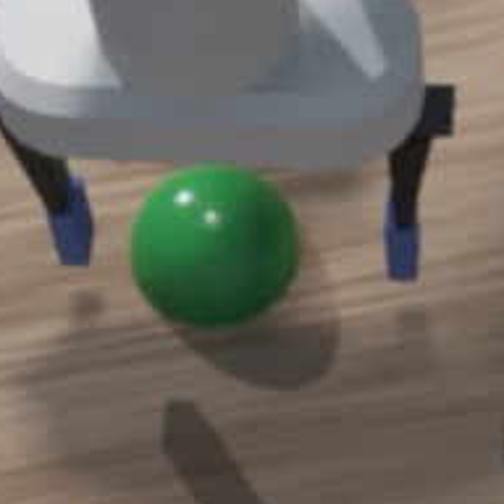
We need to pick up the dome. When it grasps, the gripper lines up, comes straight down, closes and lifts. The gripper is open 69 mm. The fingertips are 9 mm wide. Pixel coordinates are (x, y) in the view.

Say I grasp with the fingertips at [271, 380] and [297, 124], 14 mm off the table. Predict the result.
A finger catches its edge, and pushes it aside.
